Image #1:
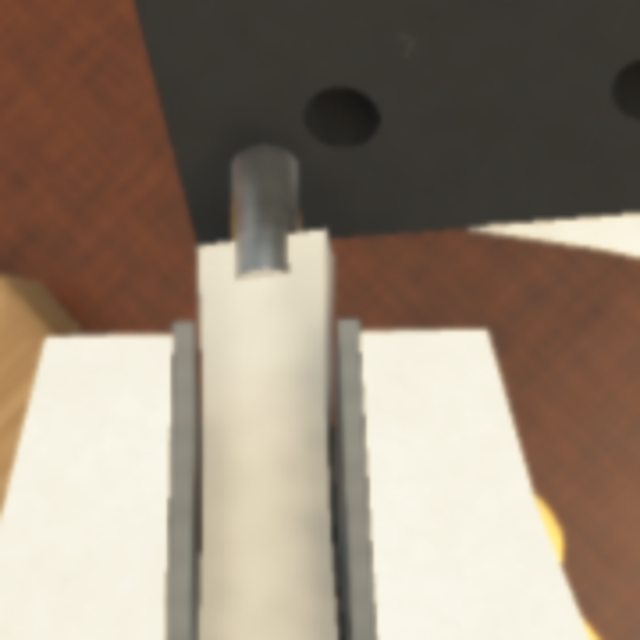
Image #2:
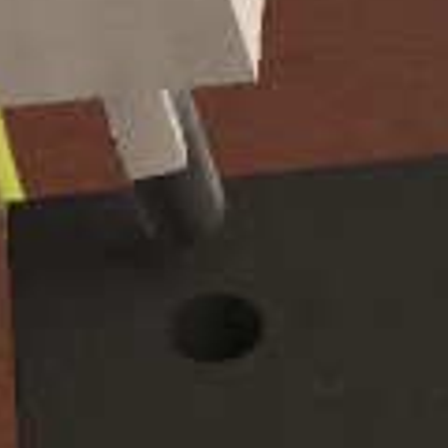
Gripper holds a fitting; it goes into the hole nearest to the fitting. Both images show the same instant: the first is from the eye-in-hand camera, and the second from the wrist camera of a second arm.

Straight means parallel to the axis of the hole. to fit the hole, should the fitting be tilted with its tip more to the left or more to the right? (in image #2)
left
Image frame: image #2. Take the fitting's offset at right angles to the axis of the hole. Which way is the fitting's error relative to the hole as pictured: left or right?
Left
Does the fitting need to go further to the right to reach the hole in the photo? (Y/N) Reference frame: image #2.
Y
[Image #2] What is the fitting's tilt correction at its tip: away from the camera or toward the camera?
The tip needs 5° toward the camera.
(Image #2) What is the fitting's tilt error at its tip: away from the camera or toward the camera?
The tip is off by 5° away from the camera.
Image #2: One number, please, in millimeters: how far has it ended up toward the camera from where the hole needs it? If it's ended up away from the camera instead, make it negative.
-4.7 mm
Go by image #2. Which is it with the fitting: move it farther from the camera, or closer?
Move it closer to the camera, 4.7 mm.
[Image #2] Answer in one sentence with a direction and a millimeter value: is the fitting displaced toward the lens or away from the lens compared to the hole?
It is displaced 4.7 mm away from the lens.
